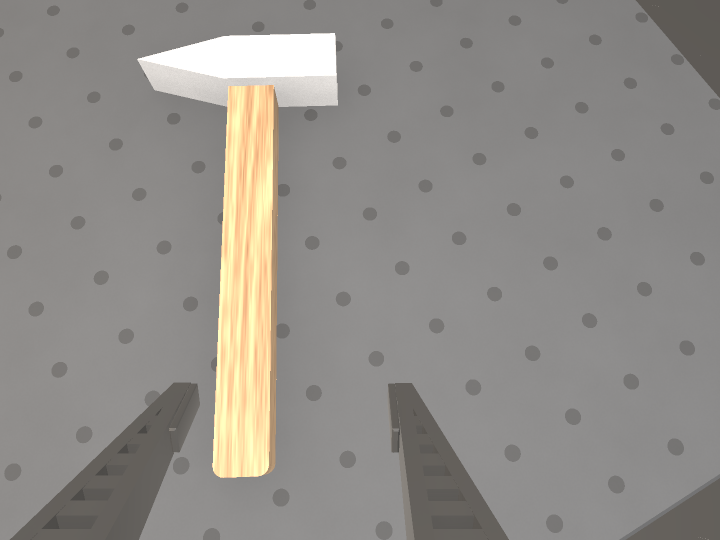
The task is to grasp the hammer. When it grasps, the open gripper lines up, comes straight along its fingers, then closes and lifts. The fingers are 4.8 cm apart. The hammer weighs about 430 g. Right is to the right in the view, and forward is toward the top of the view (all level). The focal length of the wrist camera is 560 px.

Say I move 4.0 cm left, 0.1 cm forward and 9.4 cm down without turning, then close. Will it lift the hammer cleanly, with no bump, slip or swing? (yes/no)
no
